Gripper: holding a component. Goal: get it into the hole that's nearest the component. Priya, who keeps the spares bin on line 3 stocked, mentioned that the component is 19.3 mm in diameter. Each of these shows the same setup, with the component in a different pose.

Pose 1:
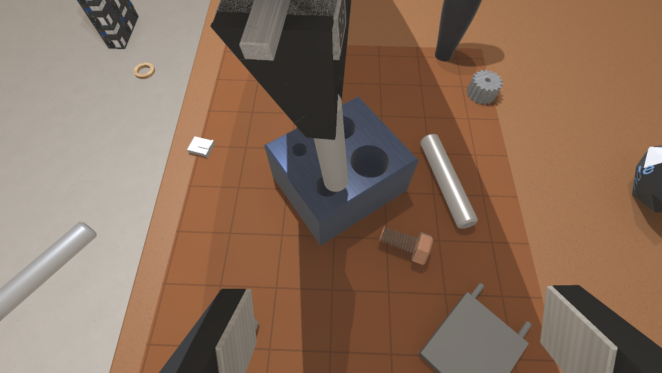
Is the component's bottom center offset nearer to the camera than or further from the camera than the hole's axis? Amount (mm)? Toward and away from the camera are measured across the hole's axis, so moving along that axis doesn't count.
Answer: 2 mm nearer
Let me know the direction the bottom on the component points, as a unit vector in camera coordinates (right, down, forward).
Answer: [0.08, 0.42, 0.91]

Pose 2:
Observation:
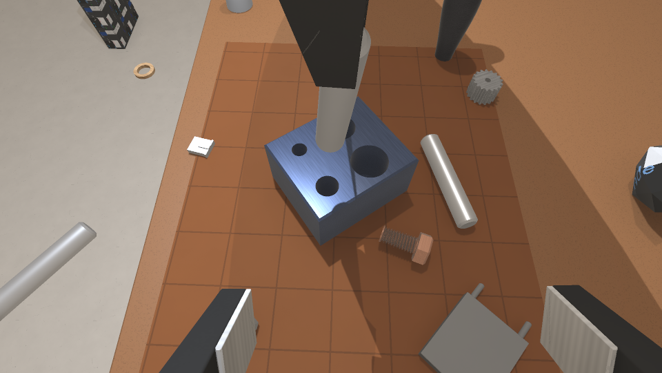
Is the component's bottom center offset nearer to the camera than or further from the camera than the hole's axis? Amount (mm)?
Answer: 1 mm nearer
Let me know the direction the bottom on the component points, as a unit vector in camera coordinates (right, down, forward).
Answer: [-0.07, 0.28, 0.96]

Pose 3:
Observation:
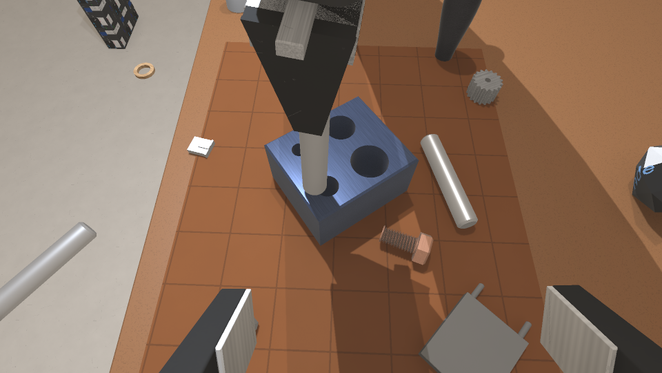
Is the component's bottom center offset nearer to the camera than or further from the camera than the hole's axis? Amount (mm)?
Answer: 3 mm nearer
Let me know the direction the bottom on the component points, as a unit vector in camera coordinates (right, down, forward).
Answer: [-0.03, 0.50, 0.87]

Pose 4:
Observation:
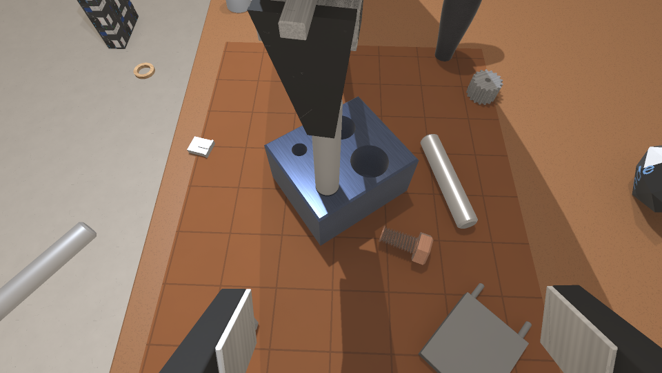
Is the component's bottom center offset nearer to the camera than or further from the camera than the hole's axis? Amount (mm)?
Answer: 0 mm
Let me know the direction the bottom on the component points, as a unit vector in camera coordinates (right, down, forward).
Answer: [0.00, 0.48, 0.88]

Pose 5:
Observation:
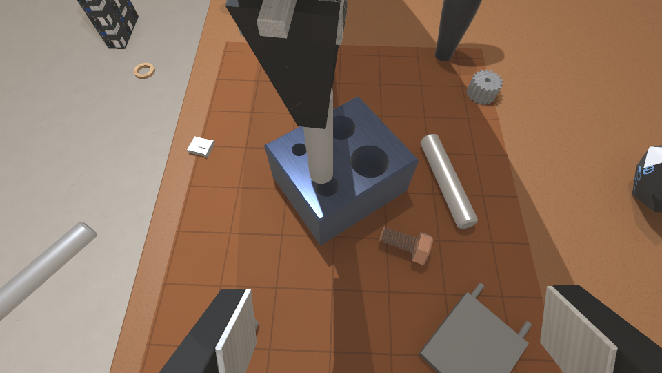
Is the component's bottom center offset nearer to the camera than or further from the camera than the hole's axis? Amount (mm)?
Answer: 8 mm further
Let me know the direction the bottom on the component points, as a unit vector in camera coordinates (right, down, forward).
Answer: [0.01, 0.43, 0.90]

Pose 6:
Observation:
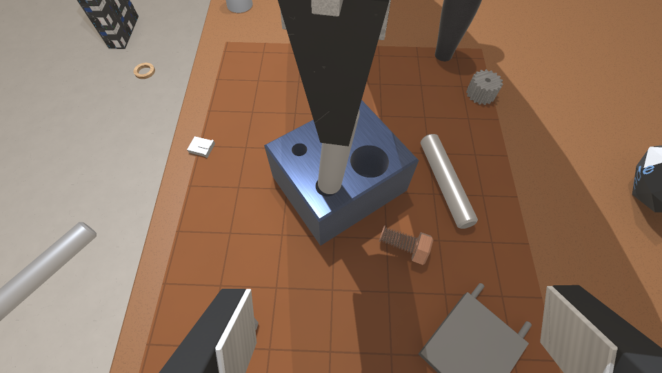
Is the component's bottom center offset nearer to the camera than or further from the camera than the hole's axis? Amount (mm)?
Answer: 0 mm
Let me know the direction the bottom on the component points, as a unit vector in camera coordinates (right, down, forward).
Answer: [-0.08, 0.41, 0.91]
